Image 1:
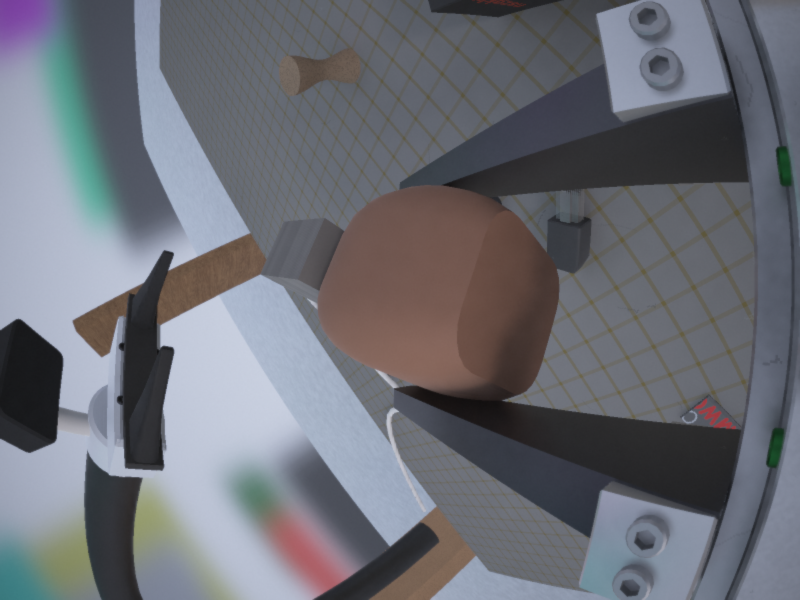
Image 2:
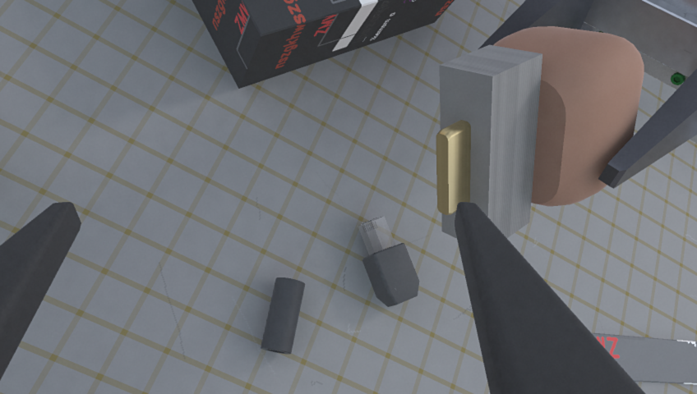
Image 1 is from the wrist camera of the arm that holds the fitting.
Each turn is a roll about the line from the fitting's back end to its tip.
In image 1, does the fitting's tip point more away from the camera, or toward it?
away

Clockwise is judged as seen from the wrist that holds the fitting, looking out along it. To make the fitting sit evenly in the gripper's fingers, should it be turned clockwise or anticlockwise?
anticlockwise
